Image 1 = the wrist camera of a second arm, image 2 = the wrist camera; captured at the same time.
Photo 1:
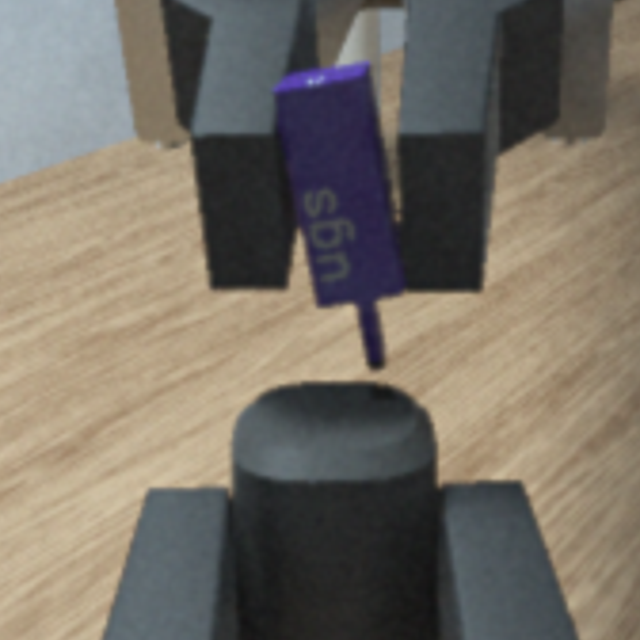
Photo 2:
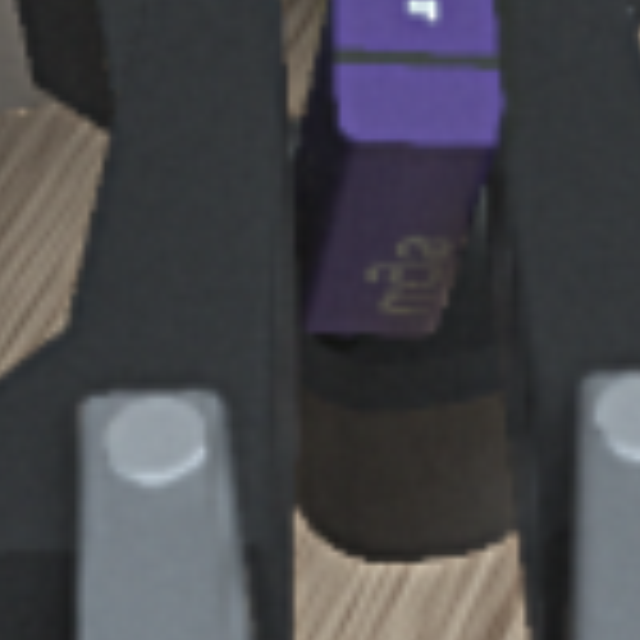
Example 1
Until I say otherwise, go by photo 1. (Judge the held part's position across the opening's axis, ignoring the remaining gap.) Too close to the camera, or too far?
Too far.
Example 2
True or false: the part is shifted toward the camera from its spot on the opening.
False
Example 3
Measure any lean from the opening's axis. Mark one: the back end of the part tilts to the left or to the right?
left
